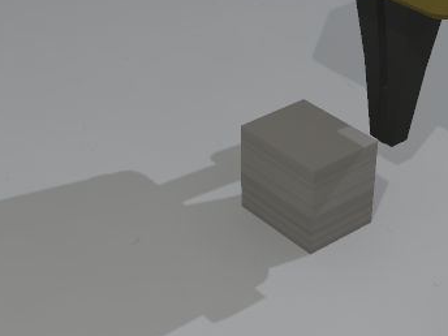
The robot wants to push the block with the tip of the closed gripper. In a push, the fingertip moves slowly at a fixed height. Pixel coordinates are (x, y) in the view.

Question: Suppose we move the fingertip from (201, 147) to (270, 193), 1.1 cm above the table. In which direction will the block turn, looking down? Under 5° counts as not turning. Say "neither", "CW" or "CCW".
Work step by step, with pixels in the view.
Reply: In the view, it goes mostly right.
The center of mass is at (307, 174). Projected to the push's height, it's at (306, 192).
The push's line passes below the center of mass.
Pushing right, below the center of mass, turns it counterclockwise.
Answer: CCW
